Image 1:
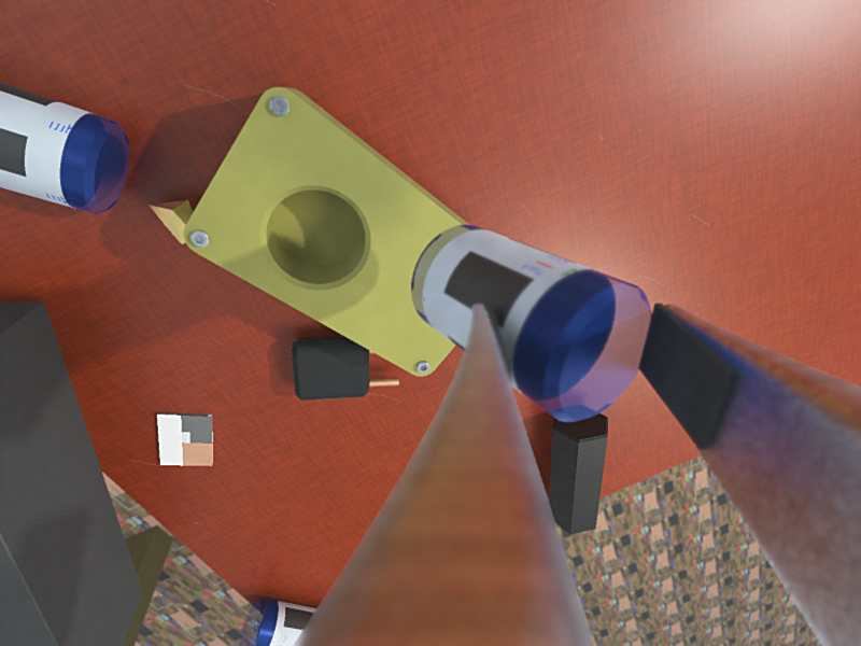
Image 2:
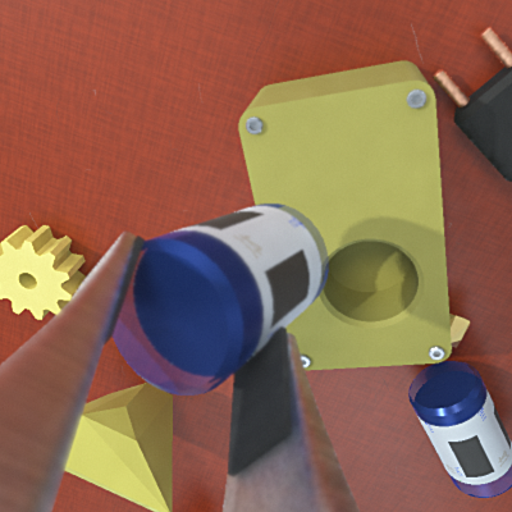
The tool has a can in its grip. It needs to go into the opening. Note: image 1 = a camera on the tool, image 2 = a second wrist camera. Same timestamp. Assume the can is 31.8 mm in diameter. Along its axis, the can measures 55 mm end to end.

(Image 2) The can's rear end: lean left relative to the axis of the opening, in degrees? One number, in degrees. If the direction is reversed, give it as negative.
+16

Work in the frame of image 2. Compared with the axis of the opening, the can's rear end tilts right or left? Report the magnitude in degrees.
left, 16°

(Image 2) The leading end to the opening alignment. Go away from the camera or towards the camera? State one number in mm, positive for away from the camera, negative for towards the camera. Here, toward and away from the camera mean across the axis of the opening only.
+28.2

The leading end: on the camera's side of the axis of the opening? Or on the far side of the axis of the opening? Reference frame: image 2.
camera's side

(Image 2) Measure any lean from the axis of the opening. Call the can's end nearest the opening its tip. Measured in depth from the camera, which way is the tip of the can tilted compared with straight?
Away from the camera

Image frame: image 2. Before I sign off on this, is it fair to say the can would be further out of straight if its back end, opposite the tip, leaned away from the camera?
No
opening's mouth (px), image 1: [316, 240]
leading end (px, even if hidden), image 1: [454, 276]
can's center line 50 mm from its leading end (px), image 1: [588, 349]
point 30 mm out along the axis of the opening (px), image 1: [312, 270]
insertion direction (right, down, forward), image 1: [-0.18, -0.45, 0.87]
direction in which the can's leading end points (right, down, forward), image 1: [-0.53, -0.39, 0.75]
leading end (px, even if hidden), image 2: [276, 258]
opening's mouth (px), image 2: [369, 285]
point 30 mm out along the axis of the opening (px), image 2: [373, 337]
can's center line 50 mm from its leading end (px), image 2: [178, 313]
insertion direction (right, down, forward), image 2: [0.16, -0.44, 0.89]
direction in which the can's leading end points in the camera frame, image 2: [0.43, -0.18, 0.89]
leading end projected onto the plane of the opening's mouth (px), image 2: [289, 208]
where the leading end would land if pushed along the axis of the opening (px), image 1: [432, 241]
